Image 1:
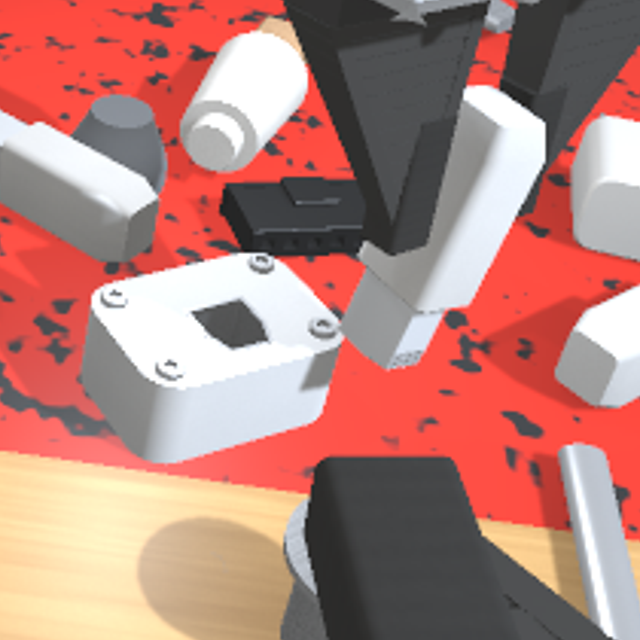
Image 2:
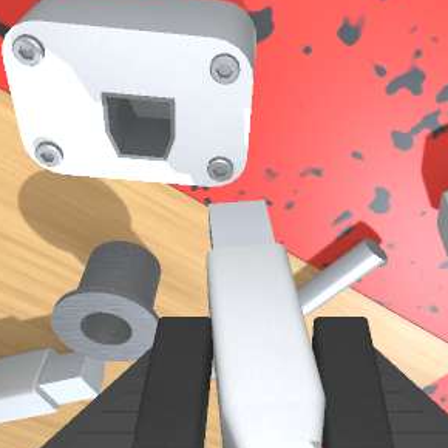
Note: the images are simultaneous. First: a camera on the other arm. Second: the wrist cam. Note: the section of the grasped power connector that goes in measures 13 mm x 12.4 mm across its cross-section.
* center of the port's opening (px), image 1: (232, 325)
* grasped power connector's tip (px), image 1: (380, 347)
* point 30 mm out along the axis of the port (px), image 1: (260, 205)
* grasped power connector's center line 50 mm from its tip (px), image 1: (486, 132)
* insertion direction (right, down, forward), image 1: [-0.08, 0.81, 0.58]
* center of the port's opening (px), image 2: (140, 128)
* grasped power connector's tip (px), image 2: (236, 223)
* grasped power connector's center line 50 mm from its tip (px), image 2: (273, 434)
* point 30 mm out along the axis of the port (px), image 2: (103, 222)
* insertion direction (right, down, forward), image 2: [0.02, -0.65, 0.76]
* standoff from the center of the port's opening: 4.3 mm
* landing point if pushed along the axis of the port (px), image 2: (237, 211)
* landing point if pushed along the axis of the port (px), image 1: (375, 363)
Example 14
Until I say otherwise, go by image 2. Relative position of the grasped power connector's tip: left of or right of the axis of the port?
right
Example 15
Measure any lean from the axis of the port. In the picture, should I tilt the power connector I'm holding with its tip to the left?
No
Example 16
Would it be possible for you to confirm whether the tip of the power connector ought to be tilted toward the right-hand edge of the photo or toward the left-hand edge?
It ought to be tilted toward the right-hand edge.
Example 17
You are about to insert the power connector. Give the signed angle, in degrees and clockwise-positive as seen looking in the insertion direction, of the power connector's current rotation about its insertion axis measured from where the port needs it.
-3°
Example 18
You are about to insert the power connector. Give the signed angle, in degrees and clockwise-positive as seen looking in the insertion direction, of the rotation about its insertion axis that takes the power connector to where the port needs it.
+3°
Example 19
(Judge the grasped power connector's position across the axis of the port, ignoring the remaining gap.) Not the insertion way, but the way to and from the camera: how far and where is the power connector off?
16.0 mm too far from the camera
